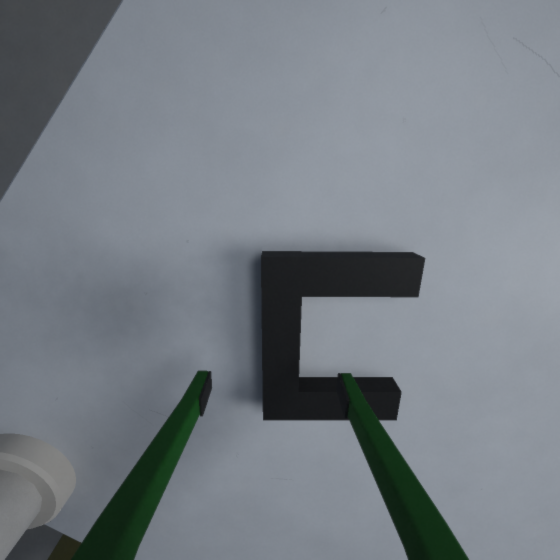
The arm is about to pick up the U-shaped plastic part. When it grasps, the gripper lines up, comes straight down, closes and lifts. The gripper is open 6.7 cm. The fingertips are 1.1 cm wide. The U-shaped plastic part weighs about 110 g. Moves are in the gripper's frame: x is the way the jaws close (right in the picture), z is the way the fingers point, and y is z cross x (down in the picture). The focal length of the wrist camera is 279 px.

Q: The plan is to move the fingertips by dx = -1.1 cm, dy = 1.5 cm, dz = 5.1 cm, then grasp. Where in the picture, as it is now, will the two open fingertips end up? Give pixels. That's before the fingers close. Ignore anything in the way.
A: [213, 350] and [305, 352]

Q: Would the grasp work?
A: Yes

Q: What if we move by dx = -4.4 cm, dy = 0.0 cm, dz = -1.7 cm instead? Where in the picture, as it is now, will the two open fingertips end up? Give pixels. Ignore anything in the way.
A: [111, 400] and [252, 402]

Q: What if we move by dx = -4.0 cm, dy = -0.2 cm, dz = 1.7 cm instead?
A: [149, 355] and [263, 357]

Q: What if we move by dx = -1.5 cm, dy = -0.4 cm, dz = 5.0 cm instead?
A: [206, 327] and [302, 329]

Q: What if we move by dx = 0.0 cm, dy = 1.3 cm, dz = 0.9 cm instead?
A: [216, 388] and [331, 390]
